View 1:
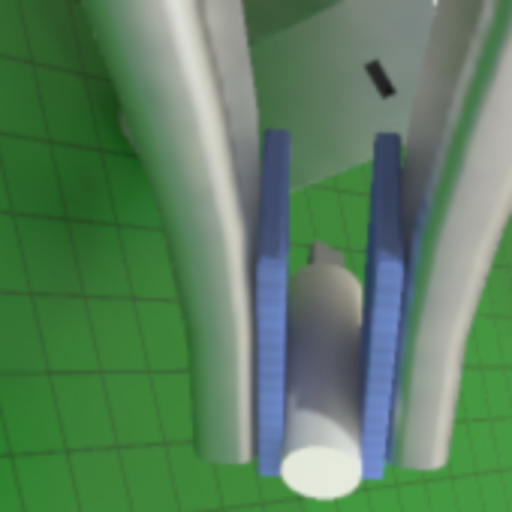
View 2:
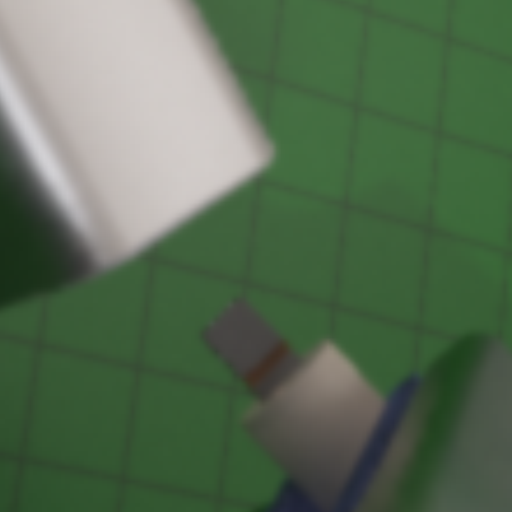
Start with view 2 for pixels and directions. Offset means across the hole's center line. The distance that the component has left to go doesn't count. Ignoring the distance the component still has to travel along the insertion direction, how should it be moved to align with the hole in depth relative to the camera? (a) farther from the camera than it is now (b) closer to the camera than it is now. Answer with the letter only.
b

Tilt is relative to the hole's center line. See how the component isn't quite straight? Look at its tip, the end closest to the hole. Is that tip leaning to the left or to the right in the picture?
Left

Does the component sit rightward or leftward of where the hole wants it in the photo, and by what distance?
Rightward, 3.0 mm
